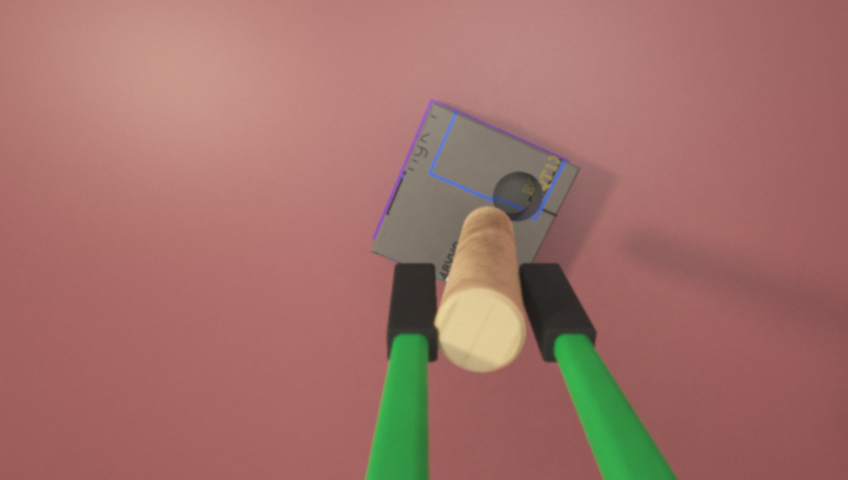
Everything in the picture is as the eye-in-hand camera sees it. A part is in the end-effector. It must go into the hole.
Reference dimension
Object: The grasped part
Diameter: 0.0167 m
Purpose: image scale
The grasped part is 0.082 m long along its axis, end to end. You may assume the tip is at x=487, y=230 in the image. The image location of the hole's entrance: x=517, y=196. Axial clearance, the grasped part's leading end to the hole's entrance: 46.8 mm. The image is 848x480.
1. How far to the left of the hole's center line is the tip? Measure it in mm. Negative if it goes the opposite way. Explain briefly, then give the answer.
Tip at x=487, y=230, hole at x=517, y=196
Gap along the axis ≈ 46.8 mm
Pushed straight in, it lands at x=474, y=204
Its miss has a component of 43.1 px to the left
Scale that way ≈ 2.36 px/mm
Offset = 43.1 / 2.36 = 18.3 mm
Answer: 18.3

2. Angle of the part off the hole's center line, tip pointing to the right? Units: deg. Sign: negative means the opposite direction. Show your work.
Tip at x=487, y=230
50 mm back along its center line: x=484, y=277
If it were straight, that would be at x=512, y=278
The difference has a component of 28.4 px to the left
At about 4.13 px/mm, that's 28.4 / 4.13 = 6.9 mm
Its tail end leans asin(6.9 / 50) = 8° that way, so its tip points to the right
Answer: 8

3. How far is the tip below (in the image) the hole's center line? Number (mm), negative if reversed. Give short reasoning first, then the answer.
Tip at x=487, y=230, hole at x=517, y=196
Gap along the axis ≈ 46.8 mm
Pushed straight in, it lands at x=474, y=204
Its miss has a component of 8.0 px toward the bottom of the picture
Scale that way ≈ 2.33 px/mm
Offset = 8.0 / 2.33 = 3.4 mm
Answer: 3.4
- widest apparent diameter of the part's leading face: 44 px
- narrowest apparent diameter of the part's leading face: 42 px
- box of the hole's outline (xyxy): [492, 171, 543, 221]
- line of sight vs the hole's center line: 14 deg
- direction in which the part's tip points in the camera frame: [0.14, -0.24, 0.96]
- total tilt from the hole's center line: 8 deg
